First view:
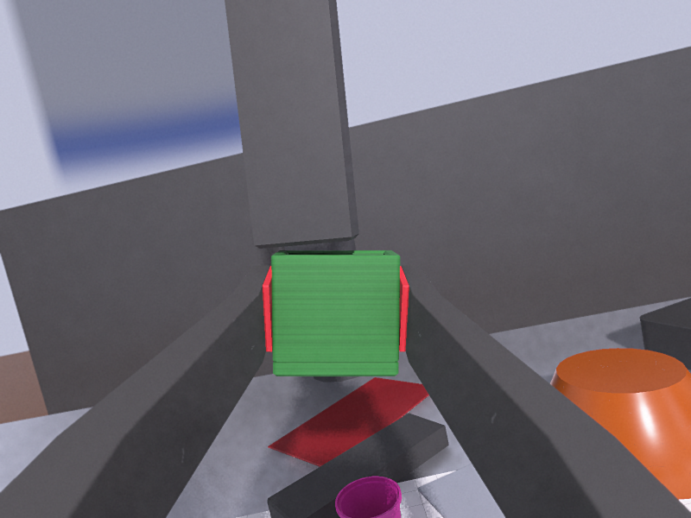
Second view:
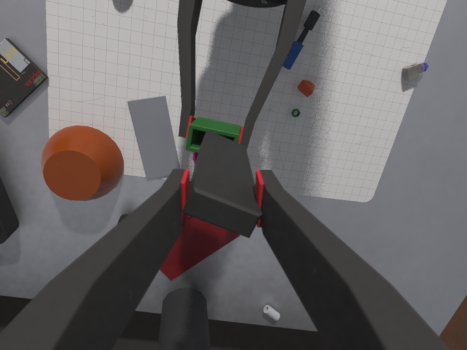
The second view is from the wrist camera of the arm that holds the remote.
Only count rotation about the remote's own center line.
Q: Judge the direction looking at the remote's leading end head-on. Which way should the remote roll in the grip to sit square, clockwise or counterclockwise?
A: Clockwise
